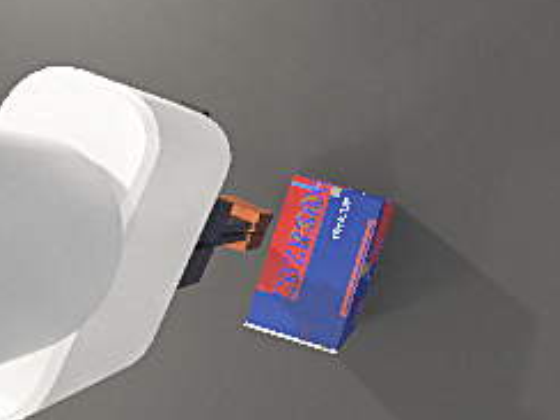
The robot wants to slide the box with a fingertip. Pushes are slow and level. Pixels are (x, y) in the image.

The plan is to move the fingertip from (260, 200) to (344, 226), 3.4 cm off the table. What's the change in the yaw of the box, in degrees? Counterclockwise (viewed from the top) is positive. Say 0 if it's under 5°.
-39
